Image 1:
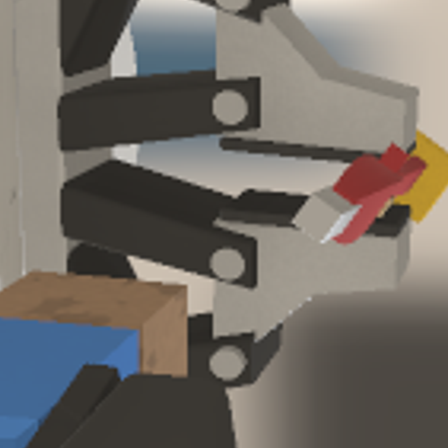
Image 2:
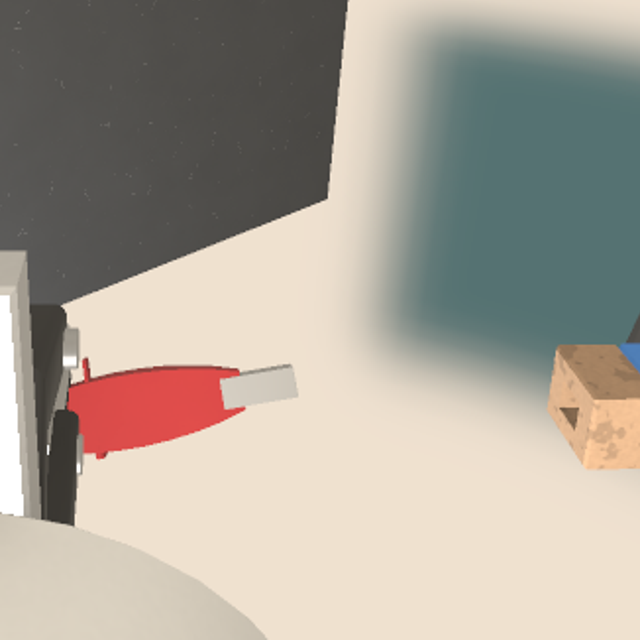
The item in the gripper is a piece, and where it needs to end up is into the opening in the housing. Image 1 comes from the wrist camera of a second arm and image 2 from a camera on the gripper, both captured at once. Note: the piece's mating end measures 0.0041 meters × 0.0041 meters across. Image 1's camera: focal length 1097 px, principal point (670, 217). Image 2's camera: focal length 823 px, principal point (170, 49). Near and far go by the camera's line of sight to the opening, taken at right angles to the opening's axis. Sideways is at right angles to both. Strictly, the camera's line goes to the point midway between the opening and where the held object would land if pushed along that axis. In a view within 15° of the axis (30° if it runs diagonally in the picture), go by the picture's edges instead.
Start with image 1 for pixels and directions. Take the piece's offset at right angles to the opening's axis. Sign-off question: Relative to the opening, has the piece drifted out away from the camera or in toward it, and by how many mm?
In toward the camera, 4.0 mm
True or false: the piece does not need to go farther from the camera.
False
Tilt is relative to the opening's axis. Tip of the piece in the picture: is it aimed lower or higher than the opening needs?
higher
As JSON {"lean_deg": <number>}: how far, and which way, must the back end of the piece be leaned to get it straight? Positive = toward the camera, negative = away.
{"lean_deg": 8}
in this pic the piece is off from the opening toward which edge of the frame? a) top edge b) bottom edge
b
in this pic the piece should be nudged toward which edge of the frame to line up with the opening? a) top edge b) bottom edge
a
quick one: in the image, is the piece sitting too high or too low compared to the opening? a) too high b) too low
b
